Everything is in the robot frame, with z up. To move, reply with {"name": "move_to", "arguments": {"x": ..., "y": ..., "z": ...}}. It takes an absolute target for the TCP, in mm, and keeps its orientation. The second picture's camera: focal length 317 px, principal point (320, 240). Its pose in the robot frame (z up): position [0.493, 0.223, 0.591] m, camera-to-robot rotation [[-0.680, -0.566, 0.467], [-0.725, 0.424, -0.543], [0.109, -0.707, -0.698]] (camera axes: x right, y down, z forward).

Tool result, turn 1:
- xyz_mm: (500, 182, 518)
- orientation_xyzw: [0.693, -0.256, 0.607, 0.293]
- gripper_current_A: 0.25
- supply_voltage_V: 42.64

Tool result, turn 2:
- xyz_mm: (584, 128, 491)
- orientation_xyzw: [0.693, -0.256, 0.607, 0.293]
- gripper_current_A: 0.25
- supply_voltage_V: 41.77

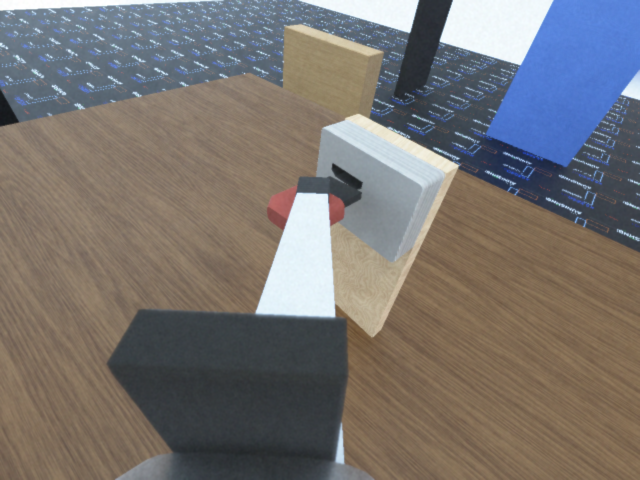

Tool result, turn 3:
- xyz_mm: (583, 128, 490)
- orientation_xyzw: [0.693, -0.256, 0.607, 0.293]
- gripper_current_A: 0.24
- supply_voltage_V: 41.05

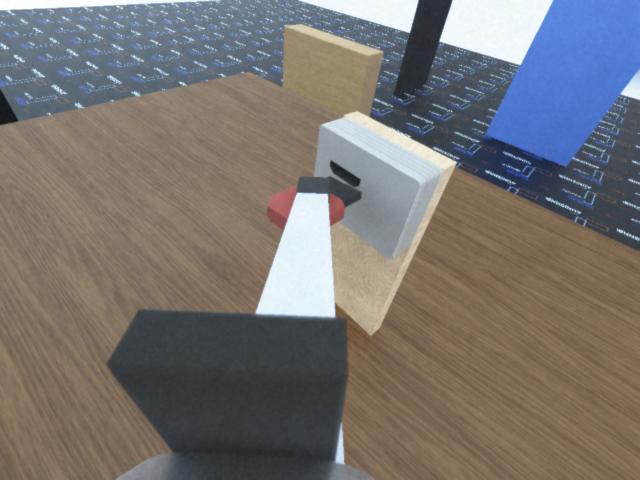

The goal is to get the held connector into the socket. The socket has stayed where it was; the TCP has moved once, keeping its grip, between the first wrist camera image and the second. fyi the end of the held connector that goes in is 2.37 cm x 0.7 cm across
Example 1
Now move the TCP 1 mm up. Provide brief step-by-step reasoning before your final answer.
Now at (583, 128, 490)
Move by (0, 0, 1)
x: 583 + 0 = 583
y: 128 + 0 = 128
z: 490 + 1 = 491
Final answer: {"name": "move_to", "arguments": {"x": 583, "y": 128, "z": 491}}
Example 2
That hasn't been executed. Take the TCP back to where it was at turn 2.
{"name": "move_to", "arguments": {"x": 584, "y": 128, "z": 491}}
